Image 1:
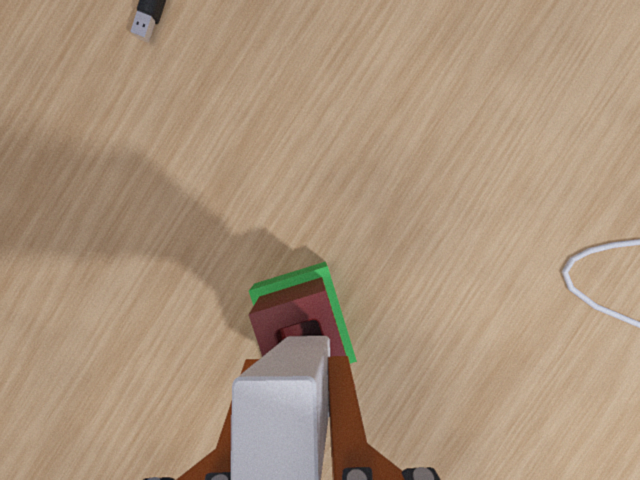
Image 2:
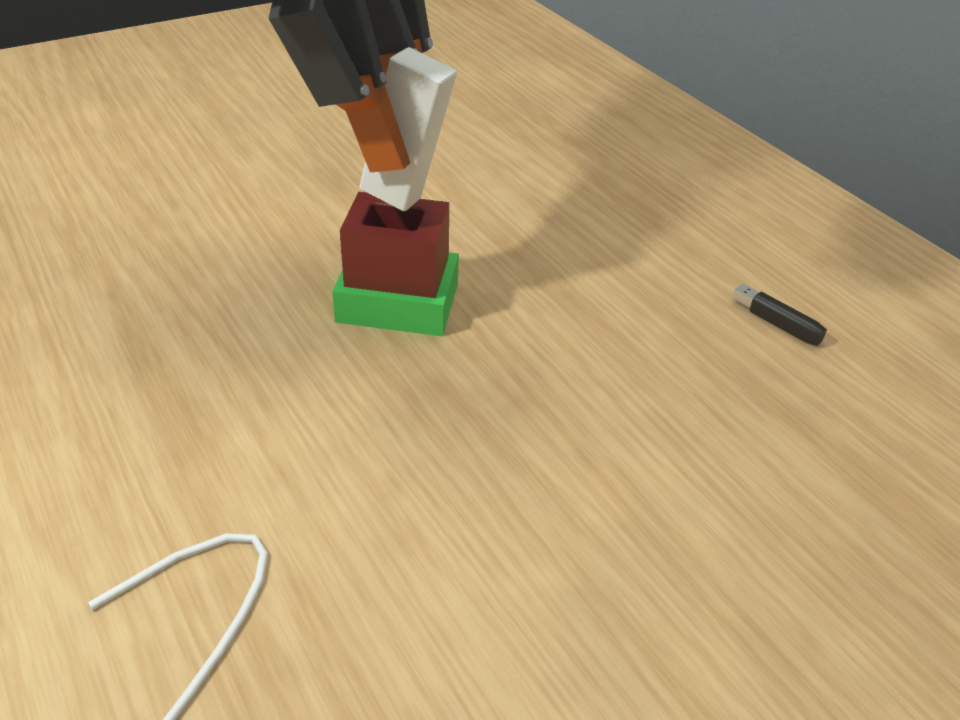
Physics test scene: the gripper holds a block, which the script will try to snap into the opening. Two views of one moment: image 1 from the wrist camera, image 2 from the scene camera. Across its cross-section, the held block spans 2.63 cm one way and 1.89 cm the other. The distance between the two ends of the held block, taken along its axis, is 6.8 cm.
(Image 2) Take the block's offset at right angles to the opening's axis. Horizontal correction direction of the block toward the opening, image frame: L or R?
R

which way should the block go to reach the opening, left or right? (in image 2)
right

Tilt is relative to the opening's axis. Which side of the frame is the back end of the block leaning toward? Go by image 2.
Right

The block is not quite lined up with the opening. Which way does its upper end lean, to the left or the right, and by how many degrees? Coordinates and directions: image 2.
To the right, 14°

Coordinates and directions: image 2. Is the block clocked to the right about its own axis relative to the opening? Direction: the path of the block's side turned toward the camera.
no

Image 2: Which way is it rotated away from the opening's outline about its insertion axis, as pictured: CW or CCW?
CW

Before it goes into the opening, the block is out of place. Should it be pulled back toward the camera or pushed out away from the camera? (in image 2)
Pushed out

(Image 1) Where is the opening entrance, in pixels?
[304, 353]

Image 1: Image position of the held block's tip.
[307, 368]

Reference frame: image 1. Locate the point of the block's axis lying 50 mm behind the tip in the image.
[287, 411]

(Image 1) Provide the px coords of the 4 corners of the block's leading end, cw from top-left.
[286, 338], [327, 337], [329, 400], [287, 400]

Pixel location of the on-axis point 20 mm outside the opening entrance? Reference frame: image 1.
[304, 374]

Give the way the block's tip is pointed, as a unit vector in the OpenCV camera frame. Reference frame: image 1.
[0.07, 0.15, 0.99]

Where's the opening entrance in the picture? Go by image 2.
[393, 216]

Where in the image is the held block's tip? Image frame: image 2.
[390, 193]

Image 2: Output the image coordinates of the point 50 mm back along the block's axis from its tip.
[414, 101]

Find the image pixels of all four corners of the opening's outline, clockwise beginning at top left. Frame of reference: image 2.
[371, 202], [424, 208], [416, 230], [361, 224]

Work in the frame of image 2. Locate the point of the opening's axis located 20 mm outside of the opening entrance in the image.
[392, 181]

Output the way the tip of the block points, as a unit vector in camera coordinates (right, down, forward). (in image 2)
[-0.28, 0.72, 0.63]

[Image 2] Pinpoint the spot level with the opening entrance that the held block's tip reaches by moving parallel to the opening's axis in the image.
[390, 217]

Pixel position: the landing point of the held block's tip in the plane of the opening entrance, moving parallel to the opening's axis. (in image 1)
[307, 354]

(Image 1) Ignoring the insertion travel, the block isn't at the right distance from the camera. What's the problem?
It's too far from the camera.

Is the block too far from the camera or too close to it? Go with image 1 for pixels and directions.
Too far from the camera, by 0.7 mm.
